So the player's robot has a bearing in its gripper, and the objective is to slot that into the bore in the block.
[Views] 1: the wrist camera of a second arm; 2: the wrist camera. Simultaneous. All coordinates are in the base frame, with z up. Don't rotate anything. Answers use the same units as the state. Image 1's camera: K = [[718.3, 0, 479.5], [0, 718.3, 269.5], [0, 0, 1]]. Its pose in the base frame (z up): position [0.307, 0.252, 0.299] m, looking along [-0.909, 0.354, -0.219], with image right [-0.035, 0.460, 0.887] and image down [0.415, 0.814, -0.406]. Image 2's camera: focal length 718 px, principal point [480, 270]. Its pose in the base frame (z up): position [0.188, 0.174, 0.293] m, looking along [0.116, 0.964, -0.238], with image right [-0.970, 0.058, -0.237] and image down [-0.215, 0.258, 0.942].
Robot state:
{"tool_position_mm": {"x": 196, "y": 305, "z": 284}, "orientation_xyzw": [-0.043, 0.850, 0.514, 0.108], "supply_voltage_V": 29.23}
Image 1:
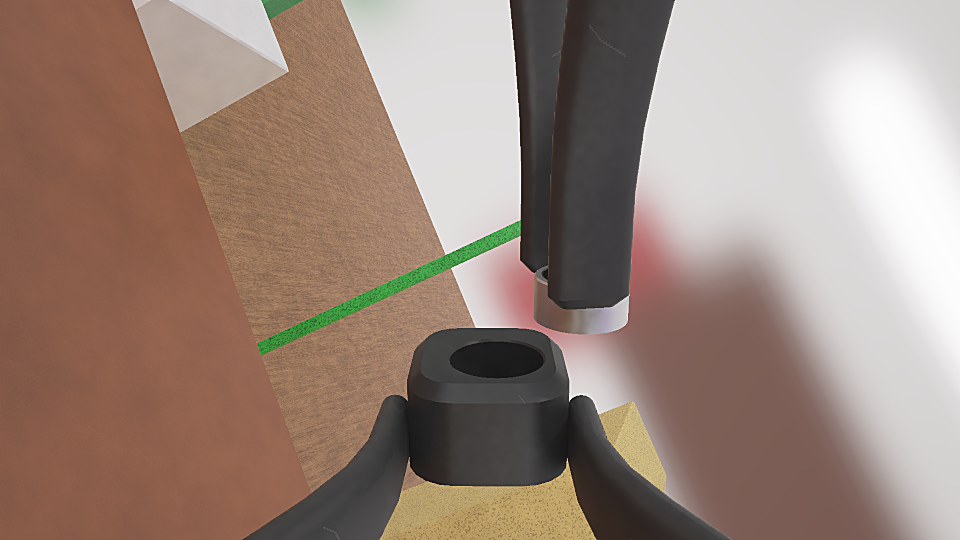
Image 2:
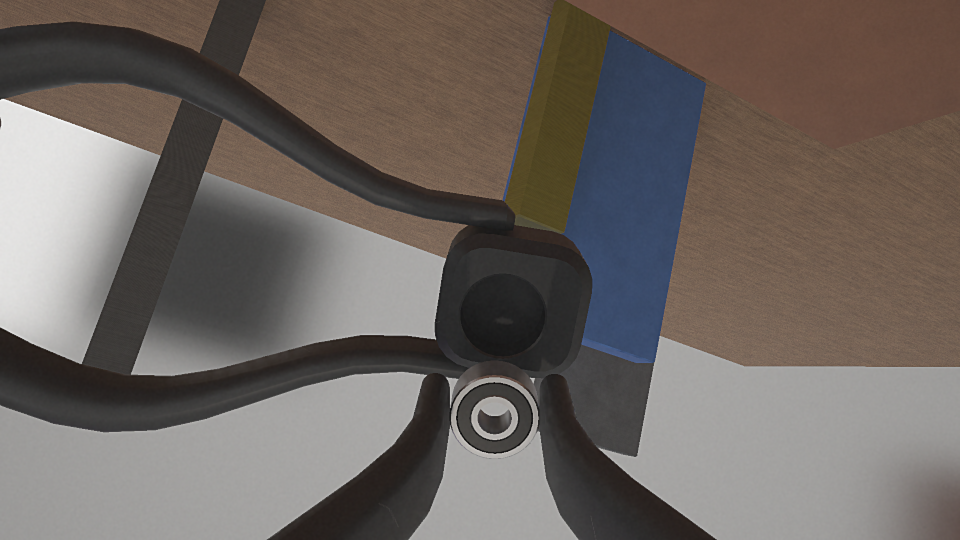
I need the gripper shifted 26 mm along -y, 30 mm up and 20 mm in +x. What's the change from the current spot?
{"x": 20, "y": -26, "z": 30}
